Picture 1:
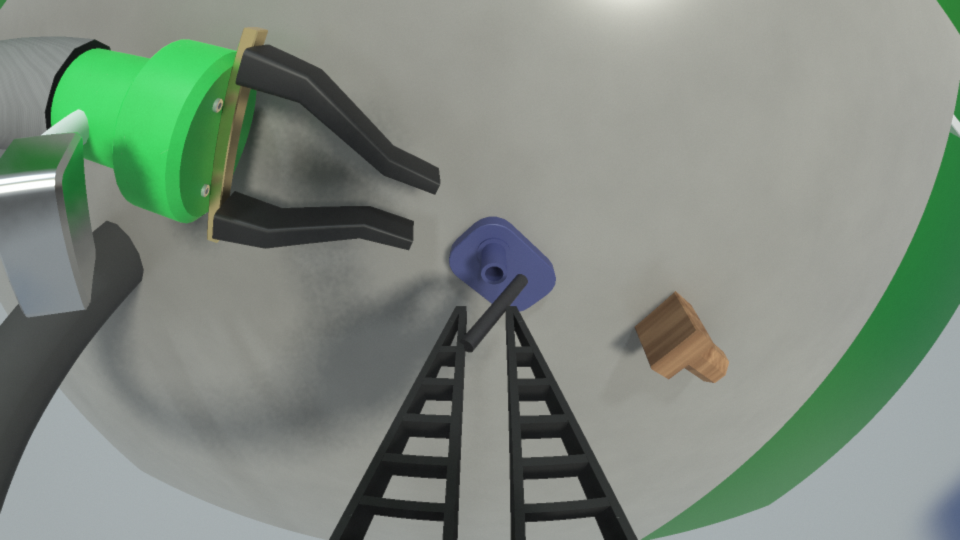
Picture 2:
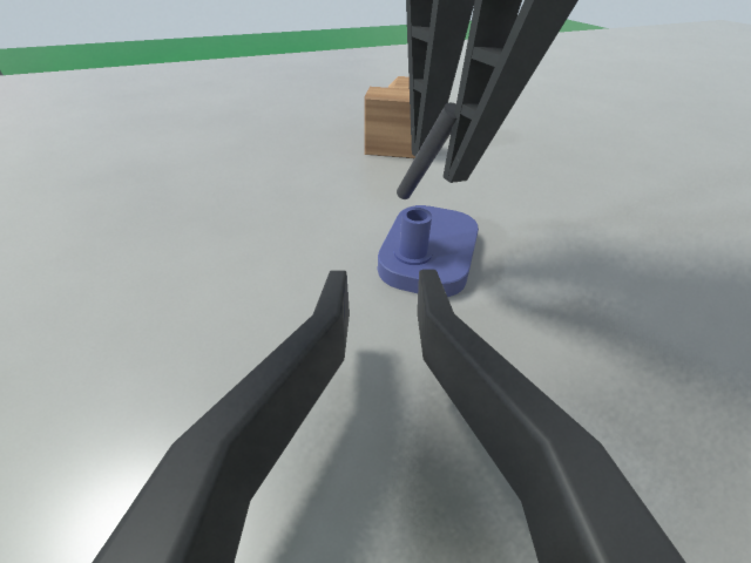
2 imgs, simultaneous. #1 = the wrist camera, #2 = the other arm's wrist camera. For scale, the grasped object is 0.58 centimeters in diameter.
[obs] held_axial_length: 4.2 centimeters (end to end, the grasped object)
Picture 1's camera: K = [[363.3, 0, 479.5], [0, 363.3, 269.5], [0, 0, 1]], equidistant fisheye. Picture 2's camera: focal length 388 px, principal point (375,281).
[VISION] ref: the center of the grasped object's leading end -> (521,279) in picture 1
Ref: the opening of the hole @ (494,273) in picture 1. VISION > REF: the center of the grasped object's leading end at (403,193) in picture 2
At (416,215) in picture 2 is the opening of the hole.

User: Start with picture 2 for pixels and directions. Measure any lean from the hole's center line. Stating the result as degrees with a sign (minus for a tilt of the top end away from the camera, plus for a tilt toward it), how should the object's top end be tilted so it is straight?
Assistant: -25°
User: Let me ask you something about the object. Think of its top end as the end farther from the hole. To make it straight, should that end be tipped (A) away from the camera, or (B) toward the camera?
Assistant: A
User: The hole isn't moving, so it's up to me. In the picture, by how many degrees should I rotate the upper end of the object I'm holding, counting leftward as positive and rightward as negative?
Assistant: 17°
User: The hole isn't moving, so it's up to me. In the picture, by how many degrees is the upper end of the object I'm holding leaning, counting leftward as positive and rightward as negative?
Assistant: -17°
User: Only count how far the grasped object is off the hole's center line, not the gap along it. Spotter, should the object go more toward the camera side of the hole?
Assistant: Yes
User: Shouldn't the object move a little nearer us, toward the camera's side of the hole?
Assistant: Yes
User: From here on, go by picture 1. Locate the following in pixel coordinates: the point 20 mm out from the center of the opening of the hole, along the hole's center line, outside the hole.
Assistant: (495,304)
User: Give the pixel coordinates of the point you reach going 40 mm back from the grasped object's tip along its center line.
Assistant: (470,341)
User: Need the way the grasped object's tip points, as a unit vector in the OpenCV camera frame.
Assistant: [0.52, -0.51, 0.68]
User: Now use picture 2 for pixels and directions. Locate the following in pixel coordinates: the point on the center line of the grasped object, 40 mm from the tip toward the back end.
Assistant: (450,116)
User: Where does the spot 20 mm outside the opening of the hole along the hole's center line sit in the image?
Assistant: (422,163)
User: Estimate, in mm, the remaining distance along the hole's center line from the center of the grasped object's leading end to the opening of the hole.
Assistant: 3 mm
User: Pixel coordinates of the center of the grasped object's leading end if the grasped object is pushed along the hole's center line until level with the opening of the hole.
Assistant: (403,200)
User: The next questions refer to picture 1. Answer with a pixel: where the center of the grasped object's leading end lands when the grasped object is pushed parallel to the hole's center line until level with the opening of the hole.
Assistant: (521,275)
